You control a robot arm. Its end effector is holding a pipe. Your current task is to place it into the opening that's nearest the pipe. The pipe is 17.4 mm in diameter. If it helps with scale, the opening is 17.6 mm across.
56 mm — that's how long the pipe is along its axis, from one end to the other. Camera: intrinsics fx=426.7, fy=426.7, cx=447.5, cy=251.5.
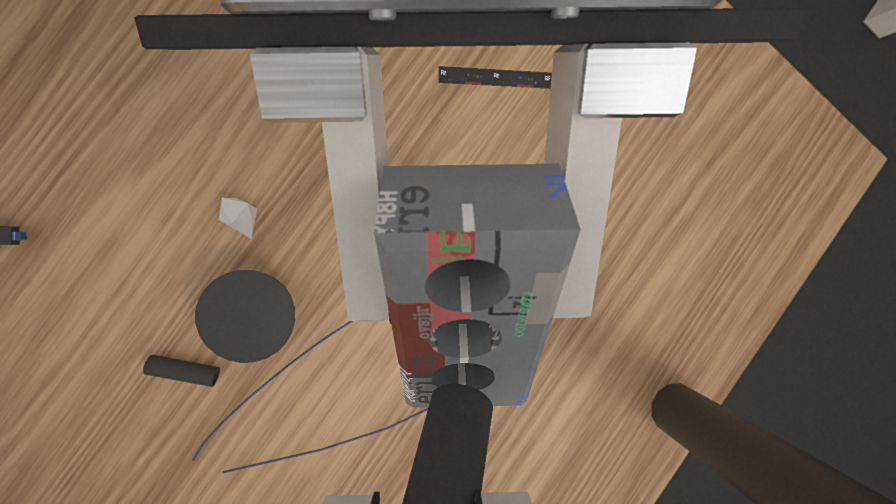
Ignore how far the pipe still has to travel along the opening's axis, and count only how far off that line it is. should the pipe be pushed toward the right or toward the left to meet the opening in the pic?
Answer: toward the right

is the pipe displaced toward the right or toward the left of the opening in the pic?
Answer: toward the left

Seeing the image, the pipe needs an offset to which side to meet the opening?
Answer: The right

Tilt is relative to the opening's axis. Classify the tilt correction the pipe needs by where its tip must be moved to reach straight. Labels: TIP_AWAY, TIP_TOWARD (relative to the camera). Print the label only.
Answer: TIP_TOWARD

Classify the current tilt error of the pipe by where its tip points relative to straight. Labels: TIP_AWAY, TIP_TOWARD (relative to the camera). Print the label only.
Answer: TIP_AWAY

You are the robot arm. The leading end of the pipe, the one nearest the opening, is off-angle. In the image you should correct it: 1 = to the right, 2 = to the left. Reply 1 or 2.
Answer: 2

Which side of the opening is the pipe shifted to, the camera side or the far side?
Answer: The far side, 5.7 mm.

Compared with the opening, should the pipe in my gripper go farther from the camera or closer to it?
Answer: It should go closer to the camera.

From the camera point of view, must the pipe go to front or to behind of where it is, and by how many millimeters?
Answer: To front, 5.7 mm
